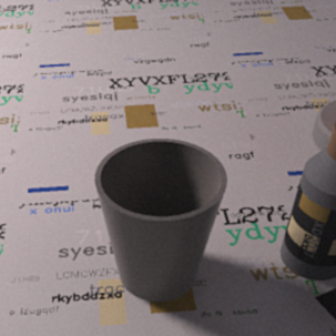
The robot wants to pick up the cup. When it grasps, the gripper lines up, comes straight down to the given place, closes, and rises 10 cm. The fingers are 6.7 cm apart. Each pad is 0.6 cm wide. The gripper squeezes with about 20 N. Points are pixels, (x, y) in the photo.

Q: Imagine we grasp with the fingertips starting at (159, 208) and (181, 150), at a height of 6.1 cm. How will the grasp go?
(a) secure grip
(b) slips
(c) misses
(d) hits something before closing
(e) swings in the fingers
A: a
